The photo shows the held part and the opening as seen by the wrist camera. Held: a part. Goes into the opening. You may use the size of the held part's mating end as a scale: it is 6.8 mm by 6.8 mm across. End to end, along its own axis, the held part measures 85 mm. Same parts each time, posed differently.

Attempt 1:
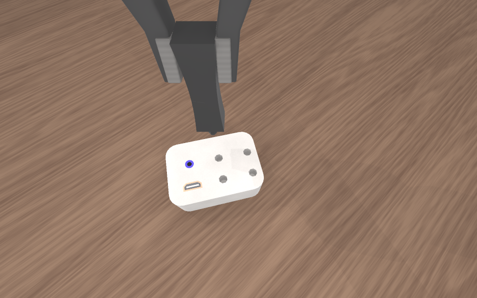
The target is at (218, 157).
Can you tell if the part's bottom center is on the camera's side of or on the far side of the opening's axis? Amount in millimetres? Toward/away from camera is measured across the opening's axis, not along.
13 mm to the far side

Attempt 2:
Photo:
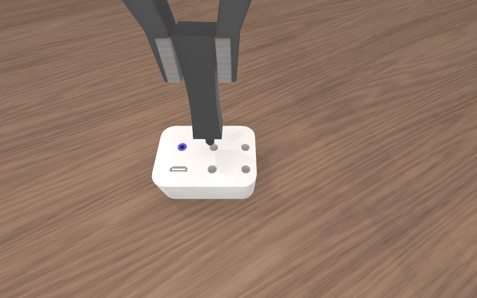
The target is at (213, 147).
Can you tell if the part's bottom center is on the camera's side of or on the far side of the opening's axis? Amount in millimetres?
3 mm to the camera's side
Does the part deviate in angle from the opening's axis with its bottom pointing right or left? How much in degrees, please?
4° left

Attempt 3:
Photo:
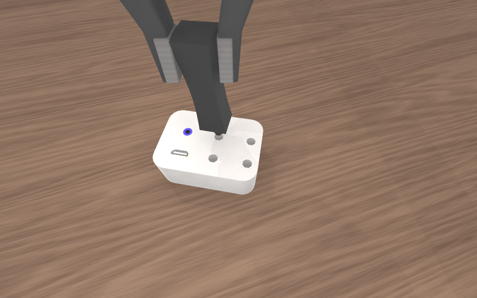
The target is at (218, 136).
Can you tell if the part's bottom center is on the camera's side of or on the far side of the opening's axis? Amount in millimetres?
2 mm to the far side
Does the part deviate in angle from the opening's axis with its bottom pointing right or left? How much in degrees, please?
3° right

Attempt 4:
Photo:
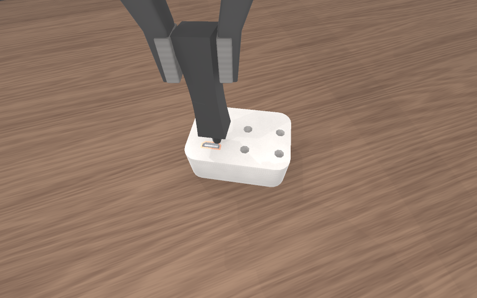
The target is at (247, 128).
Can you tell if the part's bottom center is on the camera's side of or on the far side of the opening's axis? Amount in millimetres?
12 mm to the camera's side
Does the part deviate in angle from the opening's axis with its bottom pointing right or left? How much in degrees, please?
2° right

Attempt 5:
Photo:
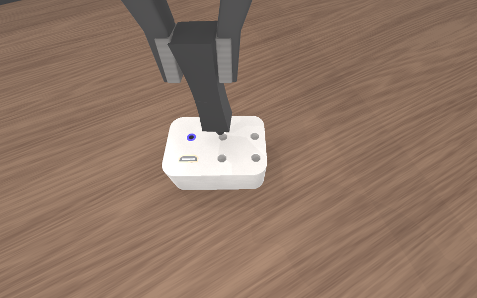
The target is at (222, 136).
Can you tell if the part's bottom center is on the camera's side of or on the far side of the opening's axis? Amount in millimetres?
1 mm to the far side
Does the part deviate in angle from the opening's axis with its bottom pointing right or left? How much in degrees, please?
3° right
